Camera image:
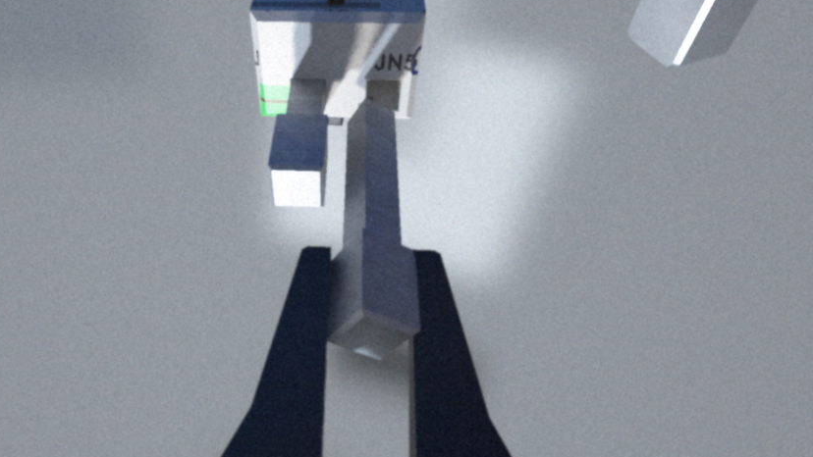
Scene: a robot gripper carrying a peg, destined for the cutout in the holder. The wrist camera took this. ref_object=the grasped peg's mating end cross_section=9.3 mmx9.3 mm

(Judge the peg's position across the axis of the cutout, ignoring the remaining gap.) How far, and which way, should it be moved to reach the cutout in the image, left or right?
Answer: 3.5 mm right

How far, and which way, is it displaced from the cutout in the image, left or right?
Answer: 3.5 mm left

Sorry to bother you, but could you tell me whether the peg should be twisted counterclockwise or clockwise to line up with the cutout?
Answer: Counterclockwise

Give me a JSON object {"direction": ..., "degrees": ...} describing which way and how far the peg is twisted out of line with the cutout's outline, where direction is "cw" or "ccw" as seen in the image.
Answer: {"direction": "cw", "degrees": 30.0}

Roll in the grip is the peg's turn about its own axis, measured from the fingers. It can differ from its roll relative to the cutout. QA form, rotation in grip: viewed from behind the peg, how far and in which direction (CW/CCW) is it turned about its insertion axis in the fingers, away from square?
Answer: 30.0° CW
